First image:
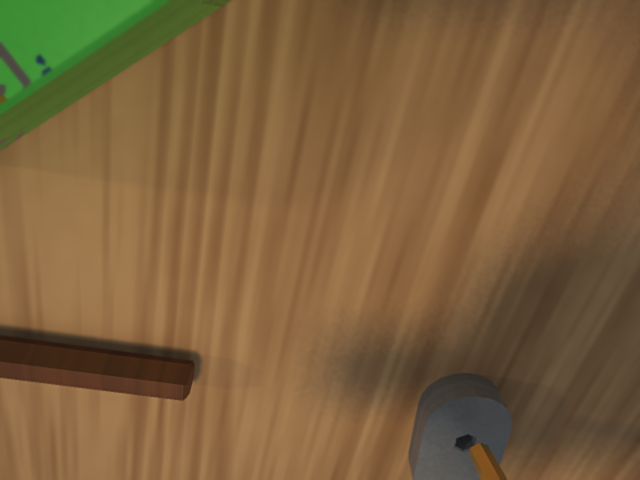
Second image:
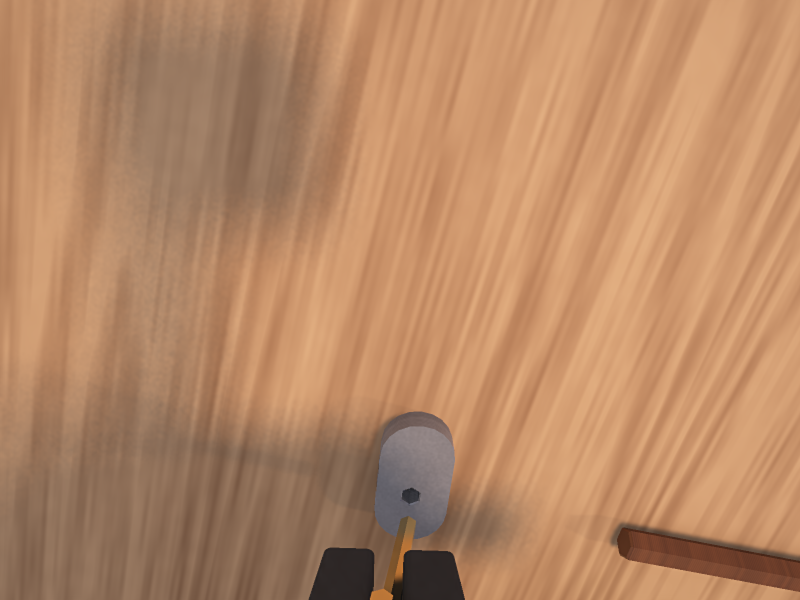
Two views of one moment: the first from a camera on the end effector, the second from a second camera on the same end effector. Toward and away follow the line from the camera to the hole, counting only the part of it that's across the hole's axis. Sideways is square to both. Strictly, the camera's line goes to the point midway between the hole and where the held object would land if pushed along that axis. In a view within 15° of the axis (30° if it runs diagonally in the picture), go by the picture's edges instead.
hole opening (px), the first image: (466, 443)
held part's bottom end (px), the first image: (477, 448)
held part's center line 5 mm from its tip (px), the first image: (491, 474)
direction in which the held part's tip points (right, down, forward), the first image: [-0.16, -0.46, 0.87]
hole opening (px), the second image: (410, 496)
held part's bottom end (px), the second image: (408, 522)
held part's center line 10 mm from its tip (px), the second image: (400, 556)
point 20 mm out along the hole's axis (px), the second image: (412, 568)
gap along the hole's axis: 4 mm
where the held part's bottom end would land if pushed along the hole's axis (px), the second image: (408, 509)
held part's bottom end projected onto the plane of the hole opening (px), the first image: (470, 430)
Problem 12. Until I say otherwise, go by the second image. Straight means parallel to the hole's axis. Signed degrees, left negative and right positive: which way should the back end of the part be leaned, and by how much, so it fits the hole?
+9°
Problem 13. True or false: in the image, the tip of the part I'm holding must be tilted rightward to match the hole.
False
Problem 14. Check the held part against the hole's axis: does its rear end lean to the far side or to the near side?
near side
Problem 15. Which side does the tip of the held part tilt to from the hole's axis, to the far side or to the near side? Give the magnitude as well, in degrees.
far side, 3 degrees
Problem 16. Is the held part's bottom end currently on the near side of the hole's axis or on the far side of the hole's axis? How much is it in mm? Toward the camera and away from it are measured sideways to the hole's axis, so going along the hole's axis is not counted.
far side, 3 mm
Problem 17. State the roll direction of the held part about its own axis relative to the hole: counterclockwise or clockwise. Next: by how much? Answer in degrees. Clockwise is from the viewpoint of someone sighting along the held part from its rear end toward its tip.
counterclockwise, 4 degrees
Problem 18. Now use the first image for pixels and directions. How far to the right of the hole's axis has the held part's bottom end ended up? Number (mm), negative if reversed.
2
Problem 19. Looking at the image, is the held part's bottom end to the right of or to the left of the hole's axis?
right
